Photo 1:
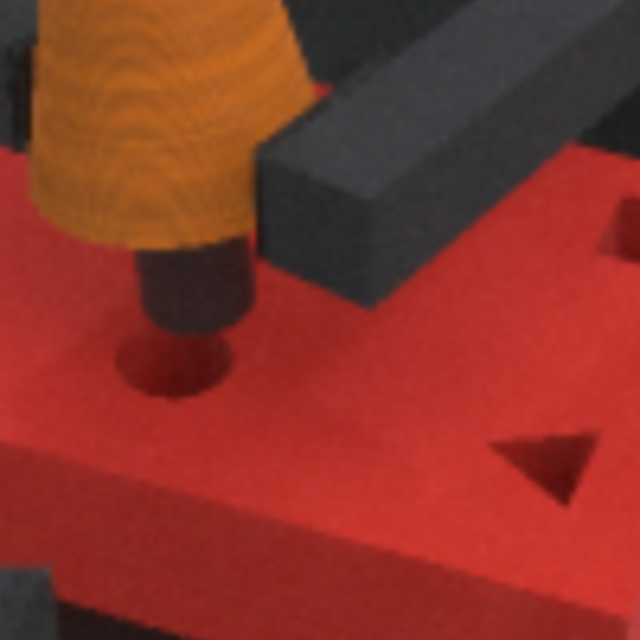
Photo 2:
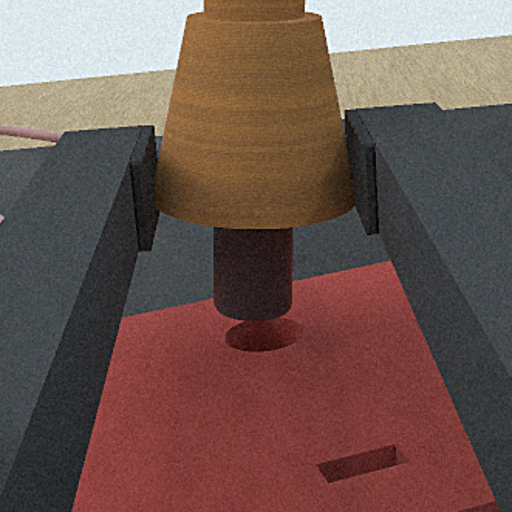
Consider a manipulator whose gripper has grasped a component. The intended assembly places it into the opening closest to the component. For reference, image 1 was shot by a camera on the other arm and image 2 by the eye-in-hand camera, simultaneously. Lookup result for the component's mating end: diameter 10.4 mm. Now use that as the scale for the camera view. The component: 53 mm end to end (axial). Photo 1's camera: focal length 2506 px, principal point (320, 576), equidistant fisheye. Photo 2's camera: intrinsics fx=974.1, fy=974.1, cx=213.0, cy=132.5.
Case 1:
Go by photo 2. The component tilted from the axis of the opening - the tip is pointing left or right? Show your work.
Tip at (252, 305)
30 mm back along its center line: (253, 83)
If it were straight, that would be at (226, 84)
The difference has a component of 26.9 px right
At about 7.96 px/mm, that's 26.9 / 7.96 = 3.4 mm
Its upper end leans asin(3.4 / 30) = 7° that way, so its tip points left
Answer: Left
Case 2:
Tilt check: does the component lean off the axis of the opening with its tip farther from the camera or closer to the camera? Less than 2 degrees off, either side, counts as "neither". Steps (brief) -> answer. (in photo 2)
If it were straight, the component would be seen about 67° from end-on
It's seen about 67° from end-on
Its upper end leans 67 - 67 = 0°
Answer: neither
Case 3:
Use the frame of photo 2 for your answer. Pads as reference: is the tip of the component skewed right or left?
Left
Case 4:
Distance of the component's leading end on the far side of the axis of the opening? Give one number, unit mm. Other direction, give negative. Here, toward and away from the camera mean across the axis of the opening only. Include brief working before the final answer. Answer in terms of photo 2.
Photo 2: tip at (252, 305), opening at (263, 333)
Photo 1: tip at (199, 303), opening at (174, 359)
Let g be the gap along the axis, d the offset away from photo 2's camera, and s the offset to the right in photo 2
s ≈ -1.0 mm
In photo 2 it looks 3.8 mm out along the axis: 0.91 g + 0.42 d = 3.8
In photo 1 it looks 4.9 mm out along the axis: 0.76 g - 0.5 d + 0.42 s = 4.9
Solving: g = 5.3 mm, d = -2.5 mm
Answer: -2.5
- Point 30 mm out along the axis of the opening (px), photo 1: (162, 87)
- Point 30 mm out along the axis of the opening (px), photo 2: (239, 120)
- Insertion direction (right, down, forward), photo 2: [0.12, 0.97, 0.23]
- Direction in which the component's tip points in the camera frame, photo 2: [0.01, 0.97, 0.23]
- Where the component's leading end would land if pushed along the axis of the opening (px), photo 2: (257, 342)
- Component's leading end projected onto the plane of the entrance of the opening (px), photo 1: (201, 348)
